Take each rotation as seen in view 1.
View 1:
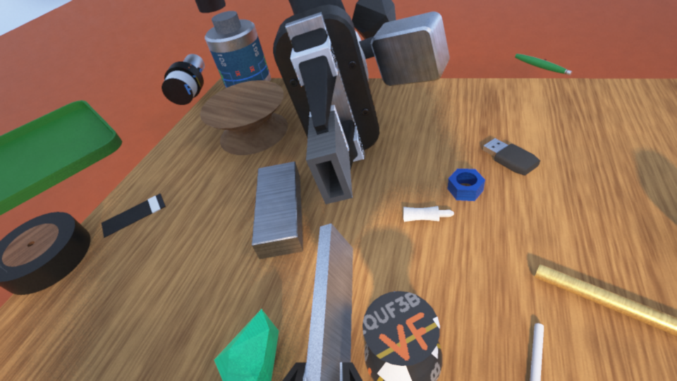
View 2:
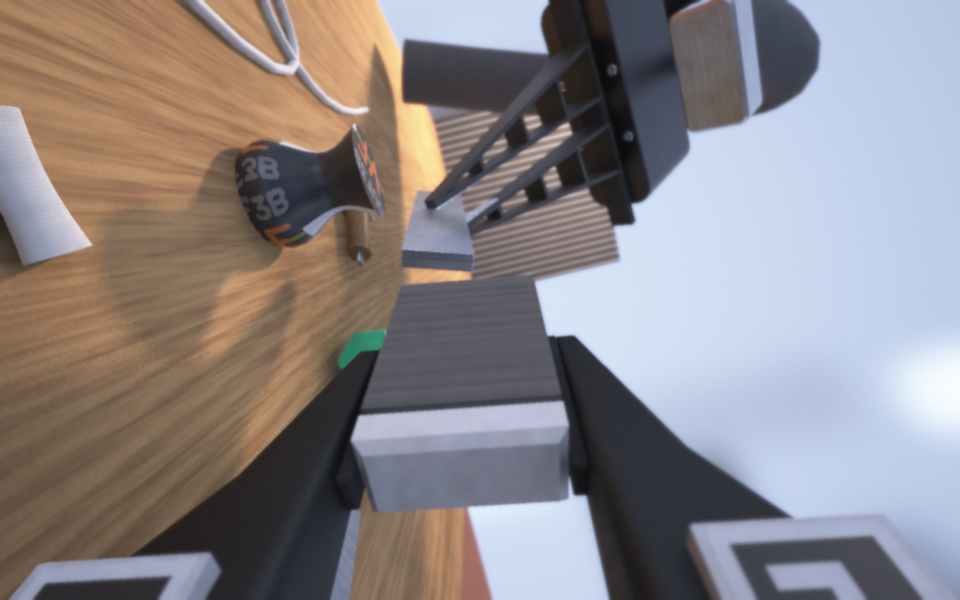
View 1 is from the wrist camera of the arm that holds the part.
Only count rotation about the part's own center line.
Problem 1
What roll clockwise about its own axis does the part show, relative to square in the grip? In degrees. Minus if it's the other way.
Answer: -28.1
